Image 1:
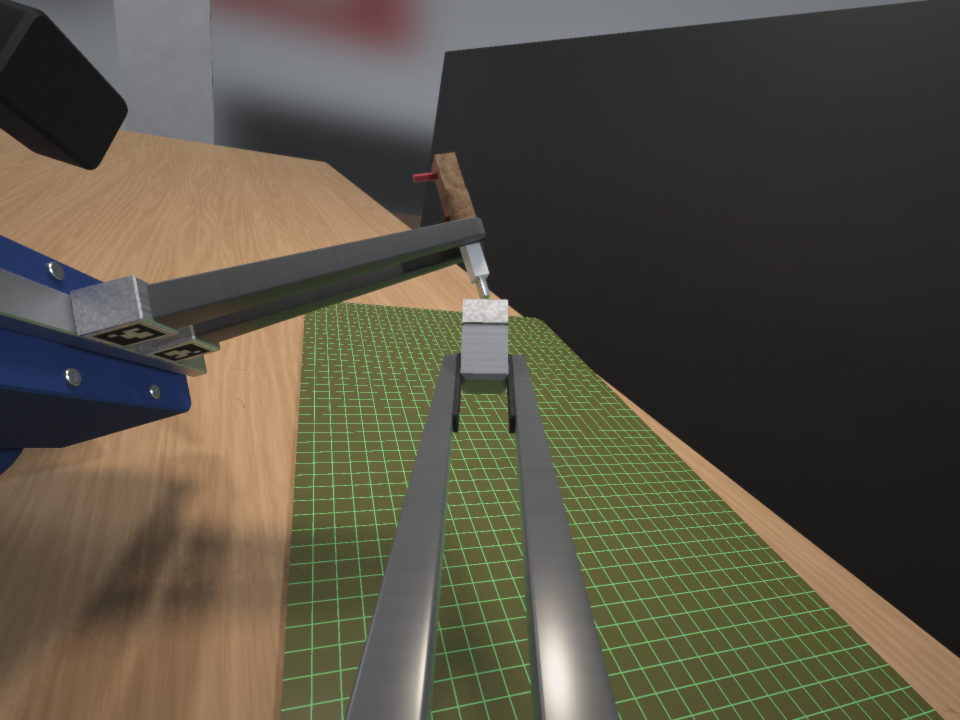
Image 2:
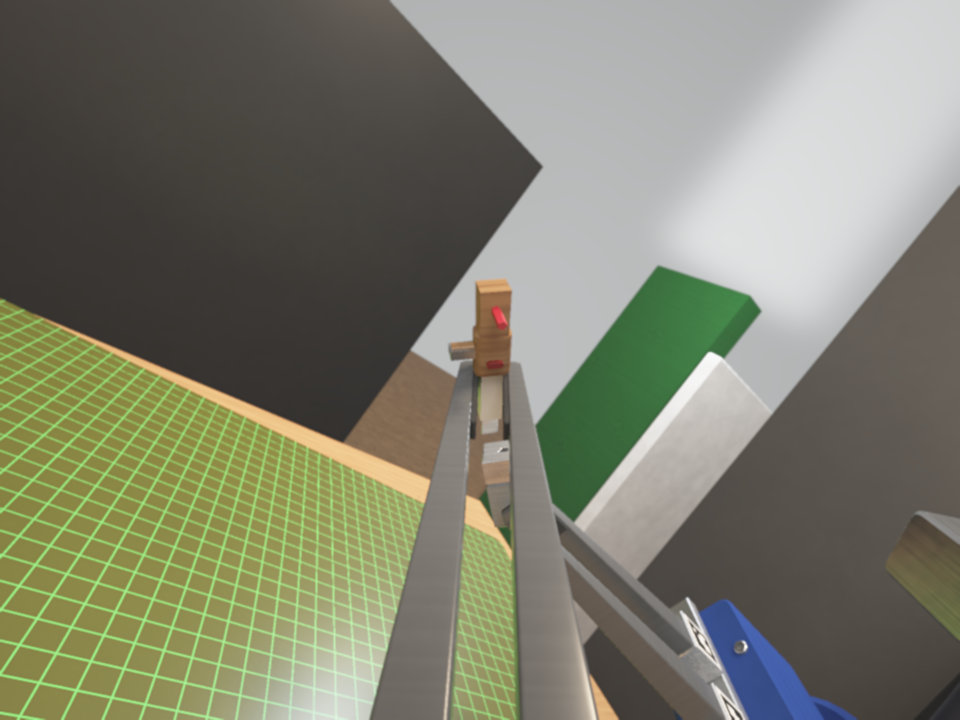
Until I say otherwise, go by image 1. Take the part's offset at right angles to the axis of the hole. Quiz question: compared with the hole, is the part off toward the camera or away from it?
Away from it
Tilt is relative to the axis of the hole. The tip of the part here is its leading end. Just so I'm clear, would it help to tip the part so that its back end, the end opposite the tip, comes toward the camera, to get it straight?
No
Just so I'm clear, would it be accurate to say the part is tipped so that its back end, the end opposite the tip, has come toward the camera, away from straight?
Yes
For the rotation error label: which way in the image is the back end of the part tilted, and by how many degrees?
Left, 17.6°
